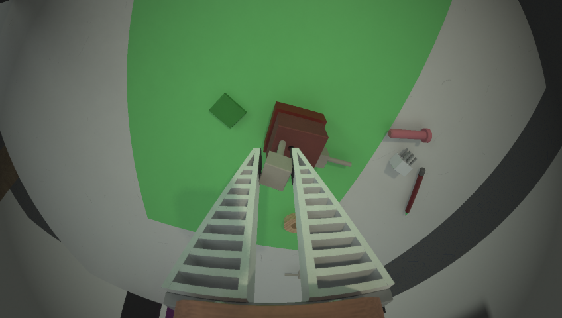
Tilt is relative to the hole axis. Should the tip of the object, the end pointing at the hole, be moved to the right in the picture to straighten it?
No
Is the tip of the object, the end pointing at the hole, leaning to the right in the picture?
Yes
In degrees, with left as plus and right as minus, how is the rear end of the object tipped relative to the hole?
+7°
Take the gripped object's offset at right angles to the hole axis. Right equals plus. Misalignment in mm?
-6.5 mm
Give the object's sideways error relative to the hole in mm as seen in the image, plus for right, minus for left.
-6.5 mm
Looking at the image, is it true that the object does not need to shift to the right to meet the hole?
No
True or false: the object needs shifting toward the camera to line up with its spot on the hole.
False
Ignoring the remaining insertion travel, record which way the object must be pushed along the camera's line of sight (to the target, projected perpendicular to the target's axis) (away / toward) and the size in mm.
Away, 7.1 mm
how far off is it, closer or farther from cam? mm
closer, 7.1 mm
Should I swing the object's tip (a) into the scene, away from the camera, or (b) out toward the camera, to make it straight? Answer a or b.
b
